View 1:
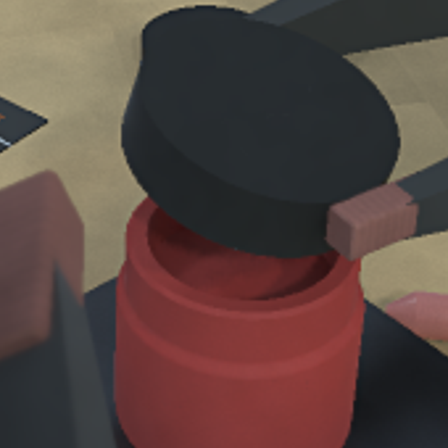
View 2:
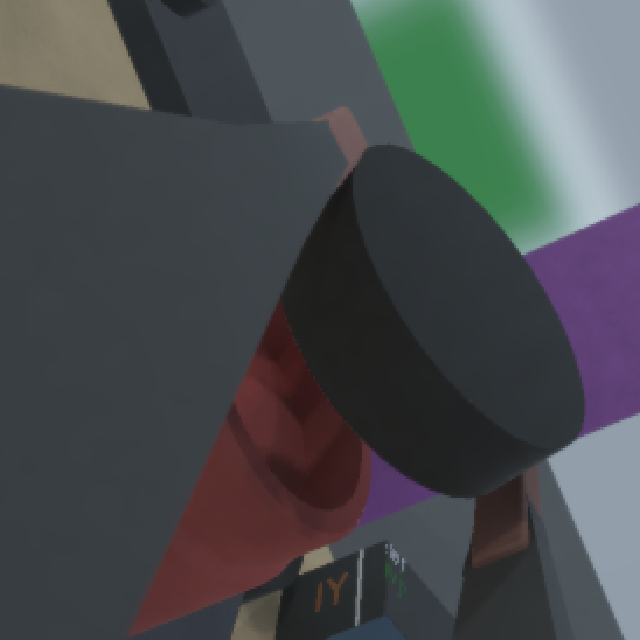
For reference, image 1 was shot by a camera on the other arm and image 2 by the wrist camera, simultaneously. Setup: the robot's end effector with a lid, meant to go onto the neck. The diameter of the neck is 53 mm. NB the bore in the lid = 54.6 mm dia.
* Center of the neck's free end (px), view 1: (243, 235)
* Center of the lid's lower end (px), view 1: (248, 158)
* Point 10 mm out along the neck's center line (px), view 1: (245, 199)
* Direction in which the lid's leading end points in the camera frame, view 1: [-0.23, 0.79, 0.57]
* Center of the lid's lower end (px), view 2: (406, 338)
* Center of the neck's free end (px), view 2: (298, 385)
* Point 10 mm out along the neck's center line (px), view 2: (349, 363)
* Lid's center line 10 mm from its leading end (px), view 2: (451, 307)
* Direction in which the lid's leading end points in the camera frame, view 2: [-0.78, 0.55, 0.31]
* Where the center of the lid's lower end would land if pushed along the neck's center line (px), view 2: (298, 385)
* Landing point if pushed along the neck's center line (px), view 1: (243, 235)
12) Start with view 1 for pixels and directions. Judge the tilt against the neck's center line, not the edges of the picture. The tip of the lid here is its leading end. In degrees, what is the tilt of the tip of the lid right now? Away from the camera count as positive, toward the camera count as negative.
+6°
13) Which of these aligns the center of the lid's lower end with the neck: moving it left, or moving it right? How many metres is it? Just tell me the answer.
0.0000 m
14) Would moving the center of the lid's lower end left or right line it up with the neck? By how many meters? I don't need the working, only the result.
0.0000 m
